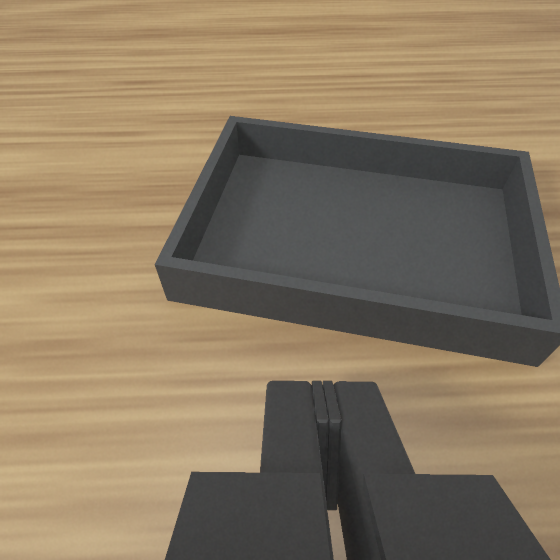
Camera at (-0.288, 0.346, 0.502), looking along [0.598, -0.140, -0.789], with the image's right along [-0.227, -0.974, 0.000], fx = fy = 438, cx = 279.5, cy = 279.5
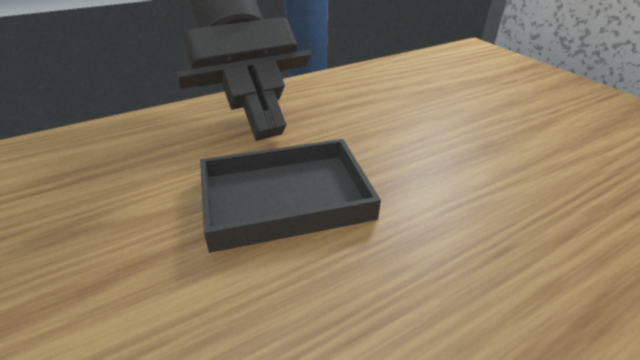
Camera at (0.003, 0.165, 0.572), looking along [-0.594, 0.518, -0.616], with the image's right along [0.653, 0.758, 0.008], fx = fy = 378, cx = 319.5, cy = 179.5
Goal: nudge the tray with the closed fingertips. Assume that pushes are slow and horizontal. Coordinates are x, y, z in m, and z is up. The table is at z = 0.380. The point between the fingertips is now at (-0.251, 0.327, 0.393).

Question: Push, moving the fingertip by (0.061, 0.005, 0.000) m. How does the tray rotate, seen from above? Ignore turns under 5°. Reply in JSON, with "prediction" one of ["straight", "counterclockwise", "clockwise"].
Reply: {"prediction": "clockwise"}
